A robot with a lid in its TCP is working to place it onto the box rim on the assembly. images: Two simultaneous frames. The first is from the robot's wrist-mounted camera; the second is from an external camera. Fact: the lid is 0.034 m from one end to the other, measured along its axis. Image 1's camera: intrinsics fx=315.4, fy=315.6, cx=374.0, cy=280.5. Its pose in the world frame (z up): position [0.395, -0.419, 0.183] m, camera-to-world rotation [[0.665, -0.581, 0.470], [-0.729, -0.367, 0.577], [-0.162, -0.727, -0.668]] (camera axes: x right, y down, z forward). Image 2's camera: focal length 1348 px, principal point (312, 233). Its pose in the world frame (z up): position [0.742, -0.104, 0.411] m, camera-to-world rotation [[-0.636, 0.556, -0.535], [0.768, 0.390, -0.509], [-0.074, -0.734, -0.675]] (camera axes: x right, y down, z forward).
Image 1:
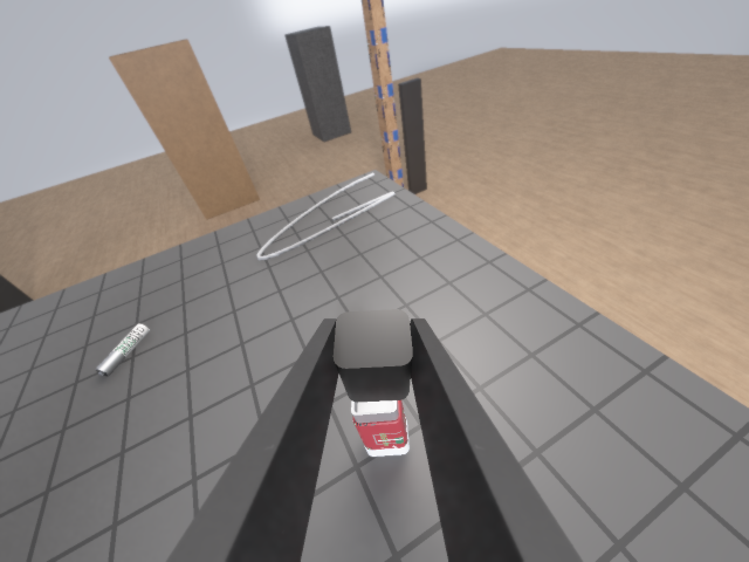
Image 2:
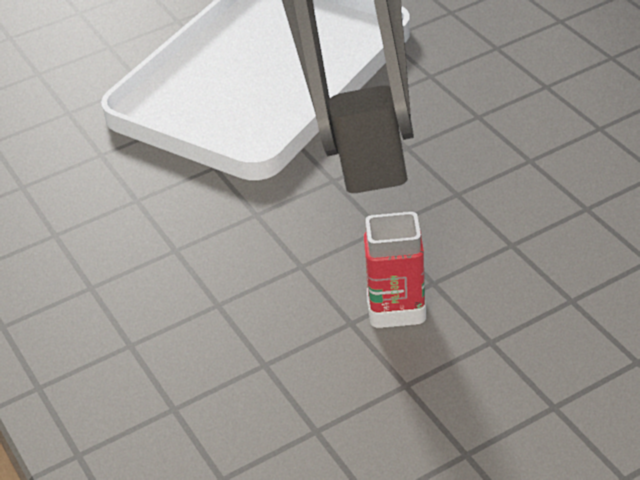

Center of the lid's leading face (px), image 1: (377, 376)
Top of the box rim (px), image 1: (373, 396)
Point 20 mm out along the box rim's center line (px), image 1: (365, 373)
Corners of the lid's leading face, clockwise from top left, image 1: (348, 354), (405, 351), (410, 400), (346, 403)
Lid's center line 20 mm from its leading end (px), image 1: (374, 355)
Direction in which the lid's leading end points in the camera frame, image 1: [0.06, 0.60, 0.79]
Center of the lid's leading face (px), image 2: (375, 177)
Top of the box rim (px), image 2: (392, 227)
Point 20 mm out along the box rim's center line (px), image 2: (391, 189)
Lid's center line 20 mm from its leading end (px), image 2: (367, 132)
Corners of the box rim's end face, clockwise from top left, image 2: (365, 216), (416, 211), (421, 238), (368, 243)
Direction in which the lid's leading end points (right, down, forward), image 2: [0.18, 0.83, 0.53]
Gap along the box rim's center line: 23 mm
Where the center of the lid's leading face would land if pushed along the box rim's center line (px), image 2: (378, 222)
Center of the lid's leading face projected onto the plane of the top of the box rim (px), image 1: (385, 403)
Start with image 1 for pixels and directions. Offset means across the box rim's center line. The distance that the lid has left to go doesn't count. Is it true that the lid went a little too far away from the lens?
No
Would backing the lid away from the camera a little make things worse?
No
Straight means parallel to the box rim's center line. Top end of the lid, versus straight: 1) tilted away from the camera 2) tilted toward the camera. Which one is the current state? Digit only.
2
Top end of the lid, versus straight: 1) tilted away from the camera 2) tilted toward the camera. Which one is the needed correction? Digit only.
1
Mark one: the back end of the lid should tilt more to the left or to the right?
left
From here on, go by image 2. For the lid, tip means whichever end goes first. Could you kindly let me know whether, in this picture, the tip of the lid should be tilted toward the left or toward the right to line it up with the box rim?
The tip should be tilted toward the left.
